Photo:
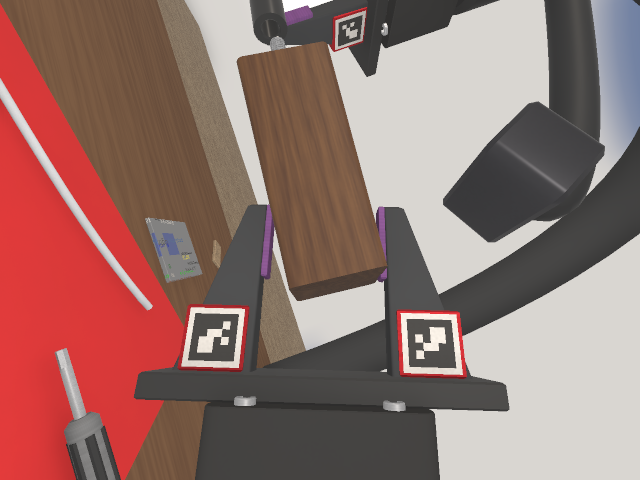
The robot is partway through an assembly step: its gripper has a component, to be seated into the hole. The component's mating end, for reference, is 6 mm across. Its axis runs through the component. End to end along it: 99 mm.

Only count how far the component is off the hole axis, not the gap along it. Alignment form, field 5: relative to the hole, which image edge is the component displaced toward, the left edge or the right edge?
Right edge
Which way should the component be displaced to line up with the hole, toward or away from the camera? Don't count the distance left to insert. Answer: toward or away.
toward
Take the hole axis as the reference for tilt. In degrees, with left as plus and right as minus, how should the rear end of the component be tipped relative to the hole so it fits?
+3.1°
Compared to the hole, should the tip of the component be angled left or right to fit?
Right.
